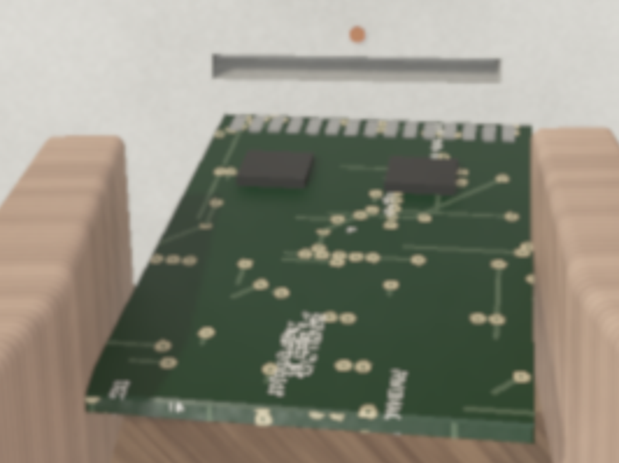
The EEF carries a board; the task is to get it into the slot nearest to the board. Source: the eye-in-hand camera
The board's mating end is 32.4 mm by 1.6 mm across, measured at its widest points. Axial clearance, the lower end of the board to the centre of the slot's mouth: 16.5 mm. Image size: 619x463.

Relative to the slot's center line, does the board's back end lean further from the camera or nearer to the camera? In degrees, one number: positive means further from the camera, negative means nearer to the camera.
-1
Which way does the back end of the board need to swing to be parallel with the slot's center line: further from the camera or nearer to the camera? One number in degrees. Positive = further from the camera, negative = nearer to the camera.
+1
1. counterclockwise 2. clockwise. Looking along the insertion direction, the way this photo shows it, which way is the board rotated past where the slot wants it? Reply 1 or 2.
1
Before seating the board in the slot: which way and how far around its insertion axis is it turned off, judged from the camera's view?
counterclockwise 2°
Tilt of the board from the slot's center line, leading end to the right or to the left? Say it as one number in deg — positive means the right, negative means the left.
+8
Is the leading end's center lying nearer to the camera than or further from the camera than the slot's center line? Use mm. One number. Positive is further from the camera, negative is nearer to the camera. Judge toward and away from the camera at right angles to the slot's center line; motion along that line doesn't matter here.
-1
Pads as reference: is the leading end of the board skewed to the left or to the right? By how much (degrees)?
right, 7 deg
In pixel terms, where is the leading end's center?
(376, 125)
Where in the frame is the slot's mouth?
(356, 69)
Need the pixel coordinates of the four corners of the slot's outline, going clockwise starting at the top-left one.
(211, 53), (502, 58), (500, 84), (211, 79)
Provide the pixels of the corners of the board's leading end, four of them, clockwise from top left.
(224, 112), (532, 124), (532, 138), (225, 126)
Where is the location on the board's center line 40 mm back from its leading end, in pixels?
(315, 368)
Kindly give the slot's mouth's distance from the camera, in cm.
15.5 cm
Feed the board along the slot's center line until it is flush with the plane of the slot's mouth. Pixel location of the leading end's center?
(373, 59)
